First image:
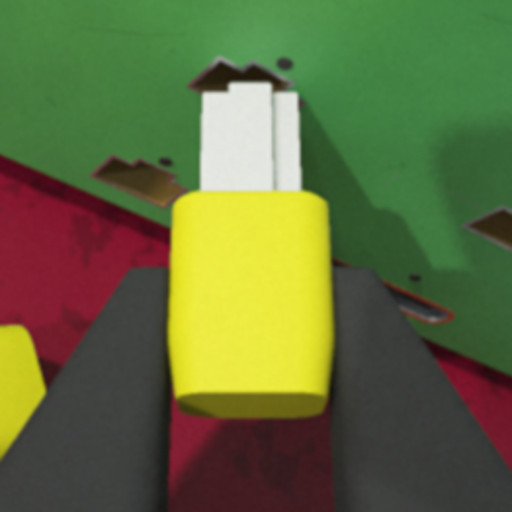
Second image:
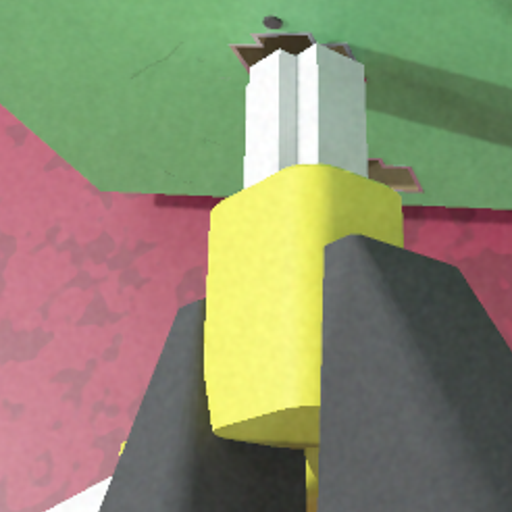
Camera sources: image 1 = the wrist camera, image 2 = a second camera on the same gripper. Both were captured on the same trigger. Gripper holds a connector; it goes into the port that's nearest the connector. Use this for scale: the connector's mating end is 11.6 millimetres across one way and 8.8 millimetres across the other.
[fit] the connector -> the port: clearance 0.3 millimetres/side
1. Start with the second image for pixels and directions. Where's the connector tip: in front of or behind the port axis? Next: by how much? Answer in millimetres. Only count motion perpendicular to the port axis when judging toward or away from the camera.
in front, 0.2 mm
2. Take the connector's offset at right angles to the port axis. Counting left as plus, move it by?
0.8 mm
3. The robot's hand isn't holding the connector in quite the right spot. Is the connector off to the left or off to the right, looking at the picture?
It's off to the right.
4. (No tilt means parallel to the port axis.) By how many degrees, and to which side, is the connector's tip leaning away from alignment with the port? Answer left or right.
9 degrees, left
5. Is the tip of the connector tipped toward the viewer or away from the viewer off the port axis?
away
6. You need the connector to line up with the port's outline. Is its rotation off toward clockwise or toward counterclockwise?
It's off toward counterclockwise.
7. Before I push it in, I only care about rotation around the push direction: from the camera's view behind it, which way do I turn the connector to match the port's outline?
Clockwise
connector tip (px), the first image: (249, 105)
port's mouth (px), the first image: (246, 94)
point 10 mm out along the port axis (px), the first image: (234, 159)
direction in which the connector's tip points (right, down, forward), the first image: [0.00, -0.87, 0.50]
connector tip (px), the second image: (304, 74)
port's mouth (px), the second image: (298, 63)
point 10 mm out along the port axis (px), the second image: (282, 147)
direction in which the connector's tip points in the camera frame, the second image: [0.00, -0.87, 0.50]
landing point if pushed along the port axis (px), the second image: (306, 63)
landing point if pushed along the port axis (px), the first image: (251, 97)
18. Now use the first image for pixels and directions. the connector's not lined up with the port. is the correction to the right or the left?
to the left
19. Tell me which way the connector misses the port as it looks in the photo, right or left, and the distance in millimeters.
Right, 0.7 millimeters
